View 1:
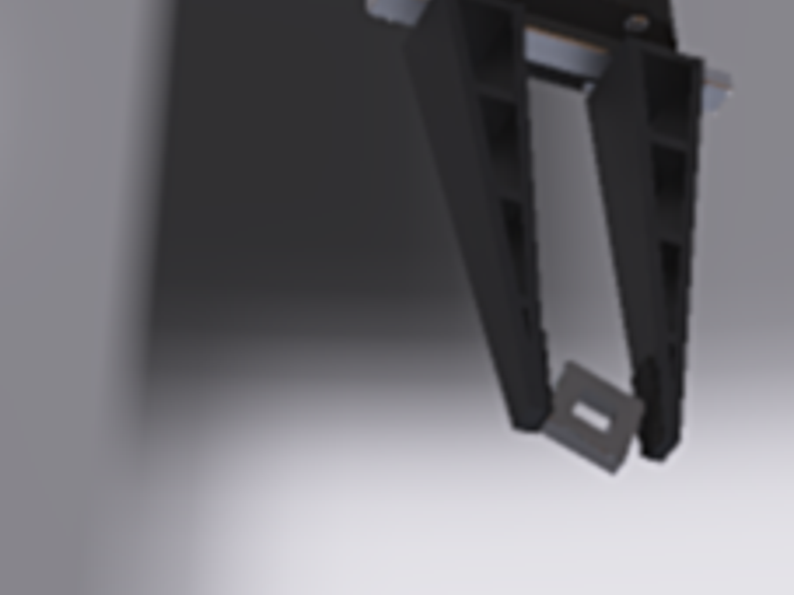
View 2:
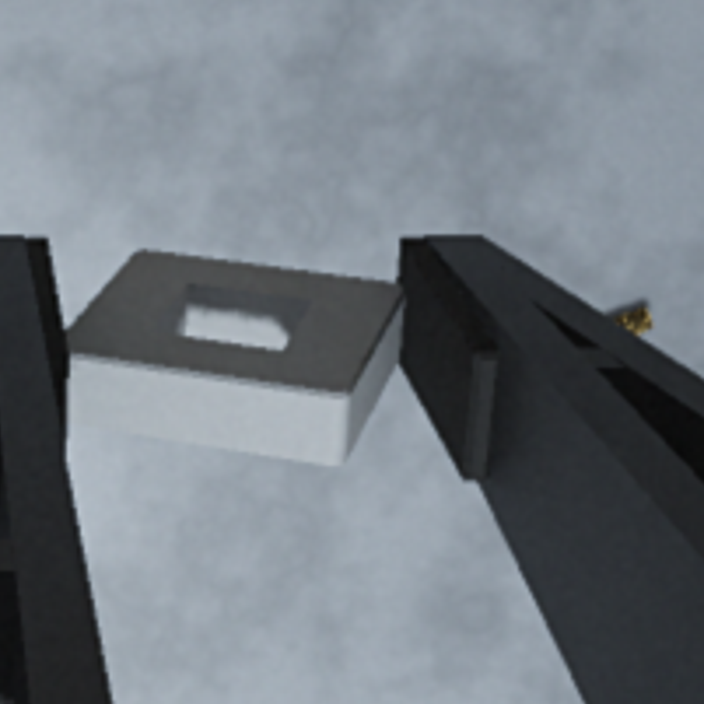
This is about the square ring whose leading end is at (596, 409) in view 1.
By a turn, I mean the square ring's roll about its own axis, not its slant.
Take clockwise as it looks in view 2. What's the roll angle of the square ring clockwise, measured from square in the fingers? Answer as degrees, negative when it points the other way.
23
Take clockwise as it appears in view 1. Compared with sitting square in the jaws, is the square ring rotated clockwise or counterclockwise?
Clockwise
